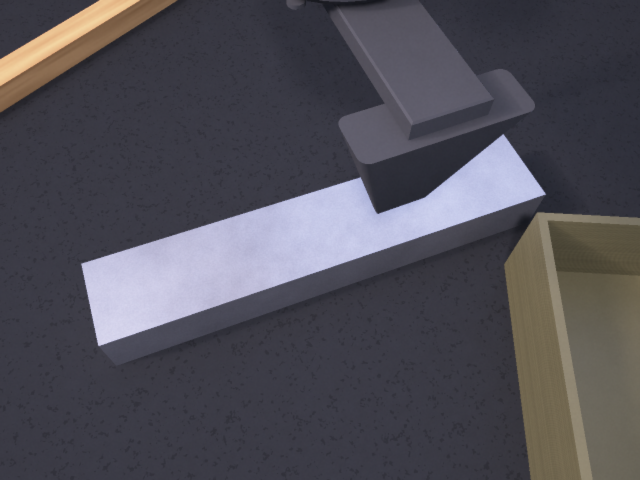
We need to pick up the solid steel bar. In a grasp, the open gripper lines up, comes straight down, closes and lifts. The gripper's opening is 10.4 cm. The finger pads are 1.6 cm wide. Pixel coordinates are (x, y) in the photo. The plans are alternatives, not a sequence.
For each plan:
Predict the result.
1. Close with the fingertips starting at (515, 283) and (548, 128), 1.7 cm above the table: A finger hits the tray on the way in.
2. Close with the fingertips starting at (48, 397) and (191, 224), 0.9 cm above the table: It slips out as the fingers close.
